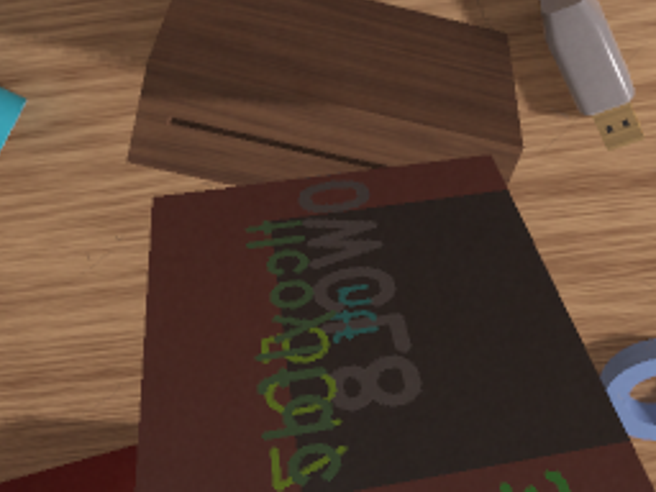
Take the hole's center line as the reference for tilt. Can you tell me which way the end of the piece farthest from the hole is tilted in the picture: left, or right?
Right
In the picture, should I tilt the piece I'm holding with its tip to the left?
No
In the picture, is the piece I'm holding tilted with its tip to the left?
Yes
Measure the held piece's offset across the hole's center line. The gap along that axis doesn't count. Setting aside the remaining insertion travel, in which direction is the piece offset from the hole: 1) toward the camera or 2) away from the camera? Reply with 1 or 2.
1
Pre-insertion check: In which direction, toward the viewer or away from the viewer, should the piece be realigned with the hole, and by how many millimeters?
Away from the viewer, 8.4 mm
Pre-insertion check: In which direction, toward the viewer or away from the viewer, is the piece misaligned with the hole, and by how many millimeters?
Toward the viewer, 8.4 mm
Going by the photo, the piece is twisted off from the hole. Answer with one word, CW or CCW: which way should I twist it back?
CW
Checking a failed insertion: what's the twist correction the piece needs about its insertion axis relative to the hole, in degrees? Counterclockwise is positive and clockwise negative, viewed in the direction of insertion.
-16°
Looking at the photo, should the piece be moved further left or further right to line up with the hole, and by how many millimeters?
Further left, 0.8 mm
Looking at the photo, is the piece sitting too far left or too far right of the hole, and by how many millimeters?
Too far right, 0.8 mm
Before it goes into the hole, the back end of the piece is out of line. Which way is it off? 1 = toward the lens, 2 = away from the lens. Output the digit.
1
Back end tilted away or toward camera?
toward
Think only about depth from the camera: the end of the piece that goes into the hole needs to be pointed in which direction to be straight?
Toward the camera
